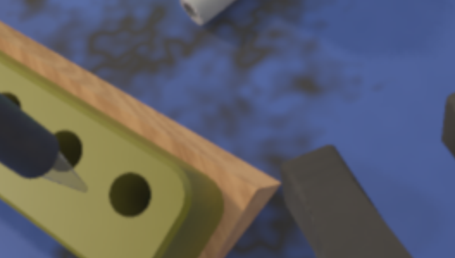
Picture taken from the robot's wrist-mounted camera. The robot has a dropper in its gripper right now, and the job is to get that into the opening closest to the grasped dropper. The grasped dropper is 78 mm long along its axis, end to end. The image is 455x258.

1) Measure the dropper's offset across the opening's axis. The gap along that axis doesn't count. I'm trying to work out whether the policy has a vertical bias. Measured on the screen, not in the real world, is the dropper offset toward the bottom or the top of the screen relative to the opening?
Bottom

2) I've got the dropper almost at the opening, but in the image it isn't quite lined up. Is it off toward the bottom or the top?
bottom

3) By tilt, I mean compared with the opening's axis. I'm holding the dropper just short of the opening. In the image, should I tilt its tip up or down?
Up

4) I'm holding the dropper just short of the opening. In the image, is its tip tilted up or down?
Down

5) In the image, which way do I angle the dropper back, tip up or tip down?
Tip up

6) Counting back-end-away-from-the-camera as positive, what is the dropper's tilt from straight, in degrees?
3 degrees

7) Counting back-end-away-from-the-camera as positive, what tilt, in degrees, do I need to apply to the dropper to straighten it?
-3 degrees

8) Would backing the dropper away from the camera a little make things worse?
Yes

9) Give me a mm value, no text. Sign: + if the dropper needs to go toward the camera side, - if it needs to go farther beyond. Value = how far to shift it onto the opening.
1
